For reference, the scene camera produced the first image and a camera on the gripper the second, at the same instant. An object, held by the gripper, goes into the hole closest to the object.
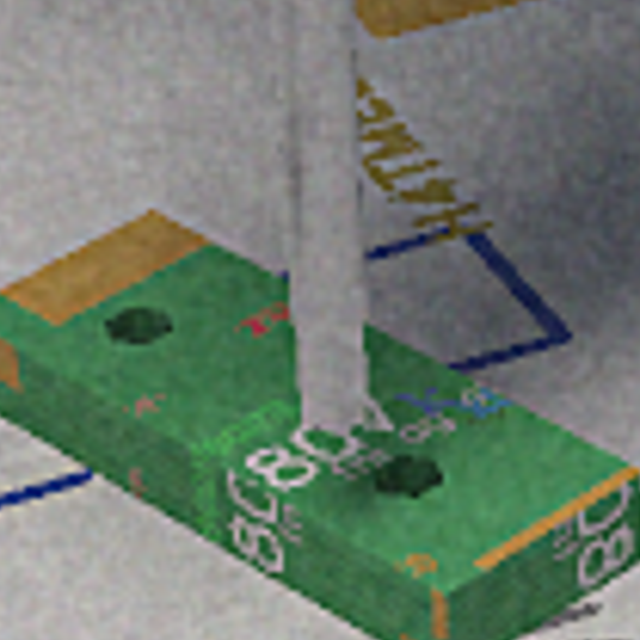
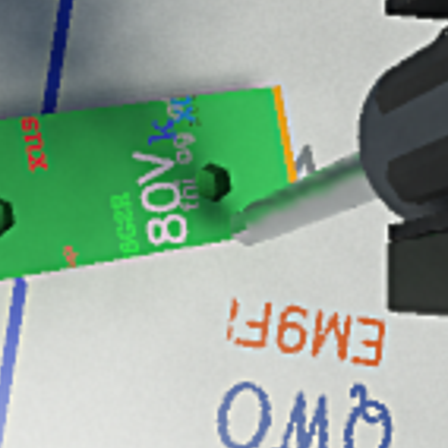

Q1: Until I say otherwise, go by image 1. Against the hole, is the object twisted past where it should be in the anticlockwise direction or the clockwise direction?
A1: clockwise

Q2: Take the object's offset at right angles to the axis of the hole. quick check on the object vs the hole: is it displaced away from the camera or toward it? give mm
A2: toward the camera, 5.9 mm

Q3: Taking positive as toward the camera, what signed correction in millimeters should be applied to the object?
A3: -5.9 mm

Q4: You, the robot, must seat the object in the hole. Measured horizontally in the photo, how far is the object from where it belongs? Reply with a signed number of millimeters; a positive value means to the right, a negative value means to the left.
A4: -6.0 mm

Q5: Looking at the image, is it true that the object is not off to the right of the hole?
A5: Yes

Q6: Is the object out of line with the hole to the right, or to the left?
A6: left

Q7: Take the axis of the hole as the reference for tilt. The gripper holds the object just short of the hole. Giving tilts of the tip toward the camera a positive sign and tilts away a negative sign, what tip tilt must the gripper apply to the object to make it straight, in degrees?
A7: -5°

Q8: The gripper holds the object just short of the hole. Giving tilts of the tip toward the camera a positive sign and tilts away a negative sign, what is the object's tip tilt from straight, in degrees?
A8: +5°
